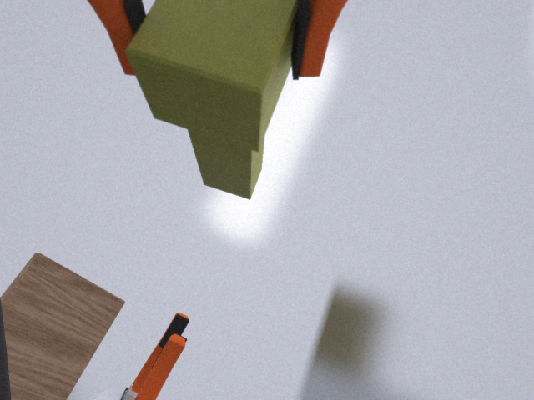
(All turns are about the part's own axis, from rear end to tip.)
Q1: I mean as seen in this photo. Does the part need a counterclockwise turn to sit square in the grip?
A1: Yes
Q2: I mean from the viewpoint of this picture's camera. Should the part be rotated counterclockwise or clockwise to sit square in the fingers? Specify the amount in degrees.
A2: Counterclockwise, 20 degrees
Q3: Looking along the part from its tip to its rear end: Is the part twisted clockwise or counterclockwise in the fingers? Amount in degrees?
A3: Counterclockwise, 20 degrees
